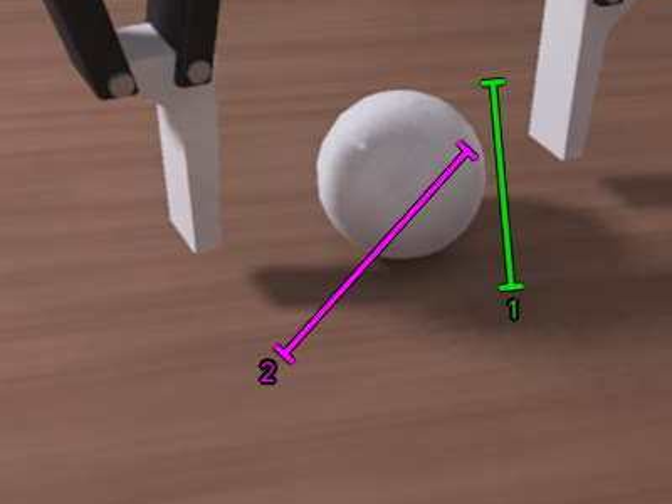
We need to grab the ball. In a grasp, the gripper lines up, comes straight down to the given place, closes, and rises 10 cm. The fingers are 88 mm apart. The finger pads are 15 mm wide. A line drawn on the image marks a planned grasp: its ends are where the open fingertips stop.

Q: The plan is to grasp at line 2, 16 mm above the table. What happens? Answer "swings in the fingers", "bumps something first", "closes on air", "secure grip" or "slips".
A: secure grip
